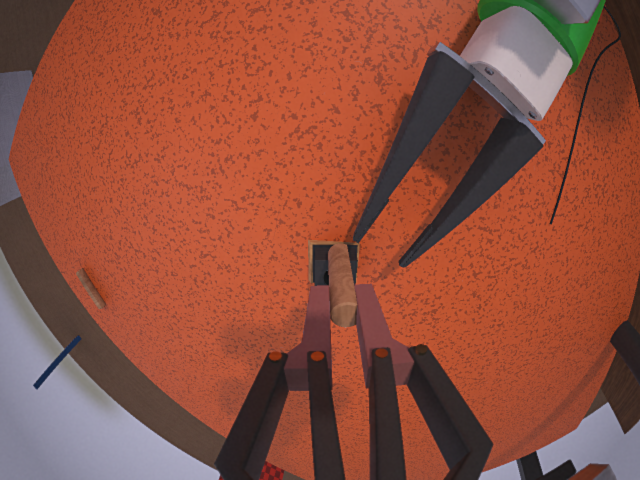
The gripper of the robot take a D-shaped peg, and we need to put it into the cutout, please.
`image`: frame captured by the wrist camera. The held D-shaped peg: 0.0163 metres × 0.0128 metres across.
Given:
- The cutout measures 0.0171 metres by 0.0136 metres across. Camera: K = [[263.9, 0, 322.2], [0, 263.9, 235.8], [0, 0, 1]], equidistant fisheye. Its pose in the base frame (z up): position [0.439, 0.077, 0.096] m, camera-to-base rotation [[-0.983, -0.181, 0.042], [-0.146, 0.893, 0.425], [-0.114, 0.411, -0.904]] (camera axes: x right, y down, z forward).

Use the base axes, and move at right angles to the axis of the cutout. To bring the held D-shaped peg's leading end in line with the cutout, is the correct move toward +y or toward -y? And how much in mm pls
21 mm +y

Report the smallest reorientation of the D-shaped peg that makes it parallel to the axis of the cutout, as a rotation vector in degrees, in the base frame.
[0, 0, 0]

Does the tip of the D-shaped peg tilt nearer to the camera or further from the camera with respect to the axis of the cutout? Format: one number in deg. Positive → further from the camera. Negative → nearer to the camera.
0

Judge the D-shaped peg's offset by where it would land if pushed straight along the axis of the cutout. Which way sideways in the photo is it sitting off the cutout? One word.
right

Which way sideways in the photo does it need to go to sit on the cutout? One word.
left

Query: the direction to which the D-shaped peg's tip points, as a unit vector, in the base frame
[0.11, 0.01, -0.99]

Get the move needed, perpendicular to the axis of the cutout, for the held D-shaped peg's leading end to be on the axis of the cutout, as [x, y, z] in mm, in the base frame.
[-0.5, 20.7, 0.3]

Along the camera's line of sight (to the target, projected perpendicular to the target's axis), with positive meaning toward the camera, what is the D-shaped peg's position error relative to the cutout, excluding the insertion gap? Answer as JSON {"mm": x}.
{"mm": 20}

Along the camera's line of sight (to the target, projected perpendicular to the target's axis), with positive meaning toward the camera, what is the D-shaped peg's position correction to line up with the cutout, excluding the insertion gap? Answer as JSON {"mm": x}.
{"mm": -20}
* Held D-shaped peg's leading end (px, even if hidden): (340, 253)
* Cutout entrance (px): (335, 278)
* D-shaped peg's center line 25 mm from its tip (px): (342, 273)
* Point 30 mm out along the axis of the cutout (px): (337, 305)
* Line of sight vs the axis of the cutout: 34 degrees
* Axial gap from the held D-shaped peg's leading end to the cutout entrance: 0 mm
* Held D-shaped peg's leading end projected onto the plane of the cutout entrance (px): (340, 253)
